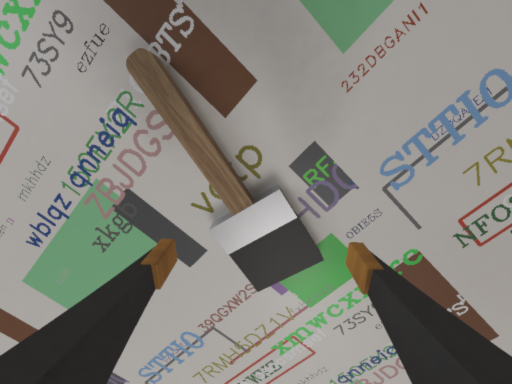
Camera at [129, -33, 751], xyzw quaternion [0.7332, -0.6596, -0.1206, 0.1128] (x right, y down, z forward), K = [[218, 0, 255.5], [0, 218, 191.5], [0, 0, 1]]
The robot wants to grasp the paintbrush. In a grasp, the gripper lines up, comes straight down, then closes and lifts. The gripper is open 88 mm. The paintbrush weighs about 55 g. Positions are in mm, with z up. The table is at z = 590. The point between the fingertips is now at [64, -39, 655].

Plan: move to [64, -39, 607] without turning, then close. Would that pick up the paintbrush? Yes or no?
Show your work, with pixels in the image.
Open fingertips: [199, 212] and [321, 214]
Their height above the table: 17 mm
Way in: clear.
Between the pads: nothing. They close 4 mm short of it.
Answer: No
